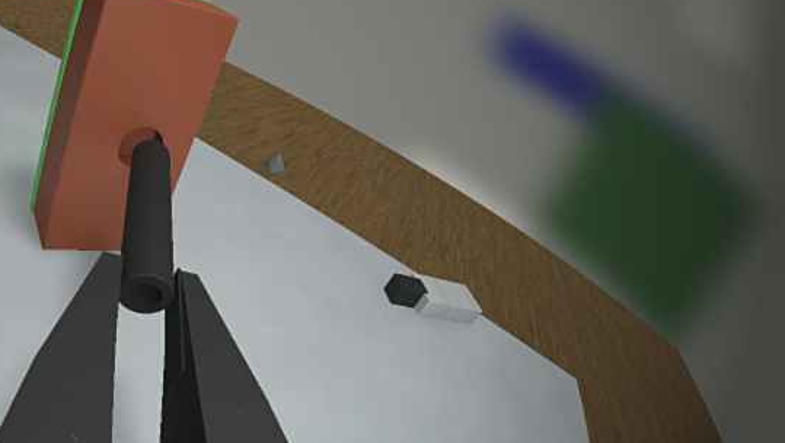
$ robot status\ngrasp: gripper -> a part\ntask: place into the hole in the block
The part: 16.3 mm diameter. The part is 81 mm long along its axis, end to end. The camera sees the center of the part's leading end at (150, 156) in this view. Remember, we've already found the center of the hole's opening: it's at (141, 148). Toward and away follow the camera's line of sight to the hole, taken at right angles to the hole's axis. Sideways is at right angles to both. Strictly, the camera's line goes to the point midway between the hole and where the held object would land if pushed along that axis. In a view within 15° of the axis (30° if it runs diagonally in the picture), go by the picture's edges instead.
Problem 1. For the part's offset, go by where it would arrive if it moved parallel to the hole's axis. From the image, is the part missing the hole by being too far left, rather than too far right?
No
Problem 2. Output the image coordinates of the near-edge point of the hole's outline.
(130, 131)
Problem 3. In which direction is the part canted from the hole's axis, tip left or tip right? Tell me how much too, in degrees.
Right, 16 degrees
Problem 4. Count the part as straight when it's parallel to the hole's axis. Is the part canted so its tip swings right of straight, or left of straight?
Right
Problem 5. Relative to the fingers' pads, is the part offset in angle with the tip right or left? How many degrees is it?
0 degrees
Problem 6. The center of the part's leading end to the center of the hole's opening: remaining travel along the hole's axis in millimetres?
6 mm
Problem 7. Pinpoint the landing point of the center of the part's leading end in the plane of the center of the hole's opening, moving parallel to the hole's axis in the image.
(146, 150)
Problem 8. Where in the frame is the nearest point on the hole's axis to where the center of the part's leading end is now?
(145, 154)
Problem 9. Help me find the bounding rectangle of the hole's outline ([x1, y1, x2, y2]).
[118, 126, 163, 168]
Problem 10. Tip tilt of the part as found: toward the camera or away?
As found, the tip is tilted 15° away from the camera.
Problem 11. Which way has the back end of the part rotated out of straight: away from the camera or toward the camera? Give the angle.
Toward the camera, 15°
